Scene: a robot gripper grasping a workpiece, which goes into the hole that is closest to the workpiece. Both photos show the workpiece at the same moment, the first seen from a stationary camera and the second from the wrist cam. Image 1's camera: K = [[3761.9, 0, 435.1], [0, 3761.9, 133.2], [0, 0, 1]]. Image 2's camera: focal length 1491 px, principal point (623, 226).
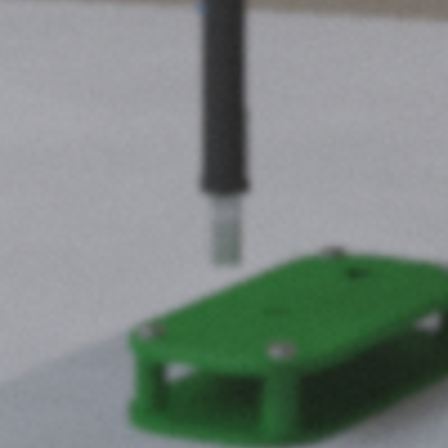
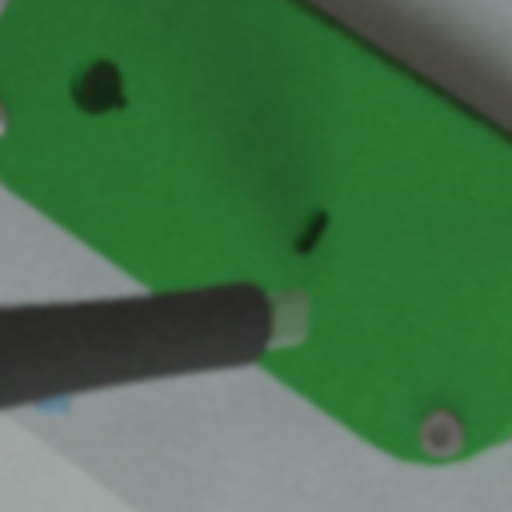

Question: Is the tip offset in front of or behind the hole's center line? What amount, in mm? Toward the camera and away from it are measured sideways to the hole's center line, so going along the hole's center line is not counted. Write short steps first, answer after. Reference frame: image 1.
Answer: Image 1: tip at (225, 265), hole at (276, 311)
Image 2: tip at (299, 316), hole at (311, 231)
Let g be the gap along the axis, d the offset away from image 1's camera, and s the offset to the right in image 1
s ≈ -7.8 mm
In image 1 it looks 6.8 mm out along the axis: 0.97 g + 0.25 d = 6.8
In image 2 it looks 0.9 mm out along the axis: 0.39 g + 0.92 d - 0.04 s = 0.9
Solving: g = 7.7 mm, d = -2.6 mm
=> 2.6 mm in front
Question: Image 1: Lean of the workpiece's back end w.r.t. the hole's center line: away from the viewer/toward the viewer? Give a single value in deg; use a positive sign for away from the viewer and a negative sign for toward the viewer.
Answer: 1
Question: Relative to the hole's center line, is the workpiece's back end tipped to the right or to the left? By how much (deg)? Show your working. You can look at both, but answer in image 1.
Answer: Tip at (225, 265)
30 mm back along its center line: (224, 68)
If it were straight, that would be at (227, 68)
The difference has a component of 2.8 px to the left
At about 6.75 px/mm, that's 2.8 / 6.75 = 0.4 mm
Its back end leans asin(0.4 / 30) = 1° that way, so its tip points to the right
=> 1° left
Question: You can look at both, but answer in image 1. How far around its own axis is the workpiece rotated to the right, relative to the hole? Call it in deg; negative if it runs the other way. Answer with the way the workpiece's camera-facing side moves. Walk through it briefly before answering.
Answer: Across its tip, its midline runs from (209, 265) to (241, 265)
Matched to the hole, that would run from (211, 263) to (239, 267)
So it's rolled about 27° to the right
=> 27
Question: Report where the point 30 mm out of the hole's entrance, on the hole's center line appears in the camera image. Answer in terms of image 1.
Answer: (279, 116)
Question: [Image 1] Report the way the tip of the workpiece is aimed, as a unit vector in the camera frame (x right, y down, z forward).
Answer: [-0.01, 0.98, 0.19]
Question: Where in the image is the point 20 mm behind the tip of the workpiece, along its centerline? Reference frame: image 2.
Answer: (194, 330)
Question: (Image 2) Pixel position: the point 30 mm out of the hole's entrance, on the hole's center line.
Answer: (160, 228)
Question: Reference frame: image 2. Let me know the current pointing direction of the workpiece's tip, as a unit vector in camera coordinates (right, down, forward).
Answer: [0.21, 0.00, 0.98]
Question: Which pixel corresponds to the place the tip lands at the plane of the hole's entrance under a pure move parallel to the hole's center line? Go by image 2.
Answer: (330, 312)
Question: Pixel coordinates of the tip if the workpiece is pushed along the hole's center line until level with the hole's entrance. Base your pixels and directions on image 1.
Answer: (224, 315)
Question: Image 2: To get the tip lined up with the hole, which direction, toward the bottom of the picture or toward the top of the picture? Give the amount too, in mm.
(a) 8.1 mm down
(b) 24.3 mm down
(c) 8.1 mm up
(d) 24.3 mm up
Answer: c
